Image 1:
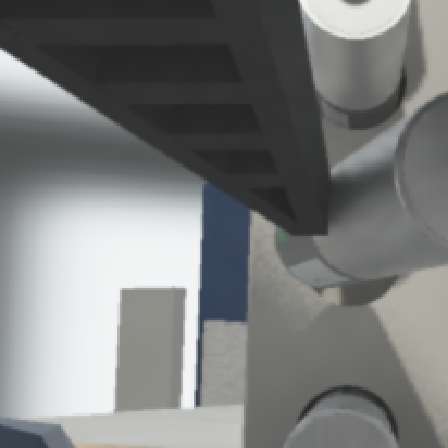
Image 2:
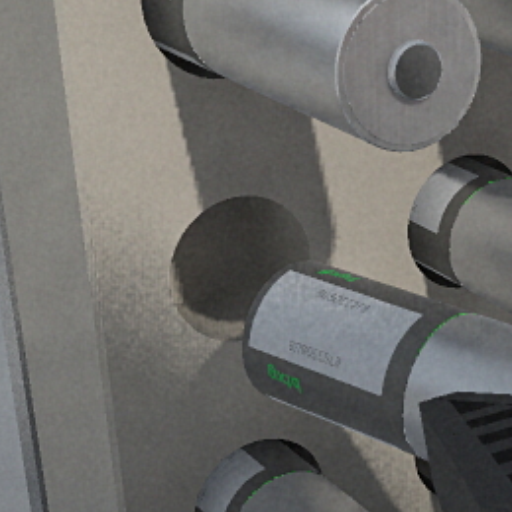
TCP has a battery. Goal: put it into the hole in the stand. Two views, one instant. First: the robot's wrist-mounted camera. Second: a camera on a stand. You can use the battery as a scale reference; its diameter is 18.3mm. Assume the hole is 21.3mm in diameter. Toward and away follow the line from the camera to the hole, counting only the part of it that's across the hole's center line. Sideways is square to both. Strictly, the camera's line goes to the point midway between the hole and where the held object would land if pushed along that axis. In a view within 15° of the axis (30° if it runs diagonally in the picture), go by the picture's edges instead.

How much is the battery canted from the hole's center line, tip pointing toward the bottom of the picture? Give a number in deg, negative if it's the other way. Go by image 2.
+11

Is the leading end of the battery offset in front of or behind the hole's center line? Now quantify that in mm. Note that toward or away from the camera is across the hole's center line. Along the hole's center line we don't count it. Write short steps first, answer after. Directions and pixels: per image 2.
Tip at (294, 329), hole at (242, 269)
Gap along the axis ≈ 24.4 mm
Pushed straight in, it lands at (211, 273)
Its miss has a component of 22.9 px toward the viewer
Scale that way ≈ 6.37 px/mm
Offset = 22.9 / 6.37 = 3.6 mm
Answer: in front, 3.6 mm

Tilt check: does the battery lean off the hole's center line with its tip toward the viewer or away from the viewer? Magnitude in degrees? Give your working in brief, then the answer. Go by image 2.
If it were straight, the battery would be seen about 34° from end-on
It's seen about 48° from end-on
Its tail end leans 48 - 34 = 14° away from the viewer, so its tip points toward the viewer
Answer: toward, 14°
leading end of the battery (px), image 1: (324, 237)
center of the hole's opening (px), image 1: (351, 256)
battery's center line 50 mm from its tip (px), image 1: (425, 193)
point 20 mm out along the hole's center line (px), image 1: (350, 243)
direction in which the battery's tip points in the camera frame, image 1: [-0.34, 0.06, 0.94]
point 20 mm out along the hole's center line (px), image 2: (310, 314)
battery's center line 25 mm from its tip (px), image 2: (444, 384)
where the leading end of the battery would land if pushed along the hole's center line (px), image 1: (329, 253)

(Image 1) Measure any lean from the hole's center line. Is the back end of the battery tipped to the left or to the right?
right

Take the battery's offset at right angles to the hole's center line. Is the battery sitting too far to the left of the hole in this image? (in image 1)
Yes
